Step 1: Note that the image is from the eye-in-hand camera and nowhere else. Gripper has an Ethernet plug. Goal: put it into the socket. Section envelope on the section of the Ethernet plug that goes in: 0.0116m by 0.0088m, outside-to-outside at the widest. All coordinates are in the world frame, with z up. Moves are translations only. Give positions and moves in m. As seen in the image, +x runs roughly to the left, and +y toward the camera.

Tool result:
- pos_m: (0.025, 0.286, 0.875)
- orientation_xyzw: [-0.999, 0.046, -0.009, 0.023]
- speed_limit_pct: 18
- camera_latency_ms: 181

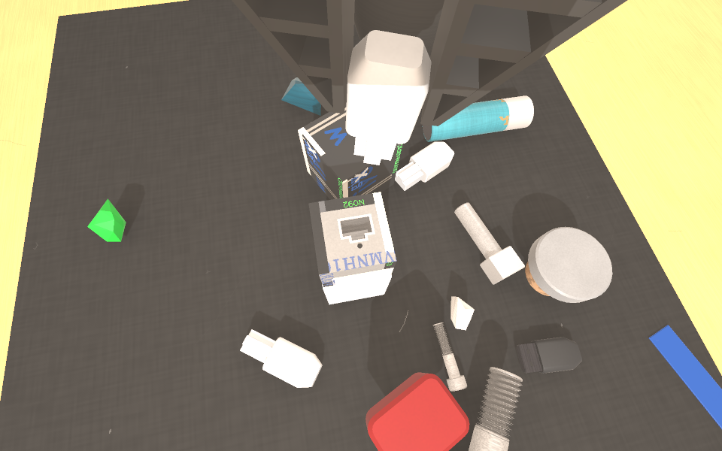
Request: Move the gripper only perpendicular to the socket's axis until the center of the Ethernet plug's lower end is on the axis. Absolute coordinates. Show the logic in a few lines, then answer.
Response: Now at (0.025, 0.286, 0.875)
Move by (0.005, 0.011, 0.000)
x: 0.025 + 0.005 = 0.030
y: 0.286 + 0.011 = 0.297
z: 0.875 + 0.000 = 0.875
So: (0.030, 0.297, 0.875)
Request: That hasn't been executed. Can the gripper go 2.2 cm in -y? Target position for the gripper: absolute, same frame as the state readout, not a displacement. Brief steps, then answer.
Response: Now at (0.025, 0.286, 0.875)
Move by (0.000, -0.022, 0.000)
x: 0.025 + 0.000 = 0.025
y: 0.286 - 0.022 = 0.264
z: 0.875 + 0.000 = 0.875
So: (0.025, 0.264, 0.875)
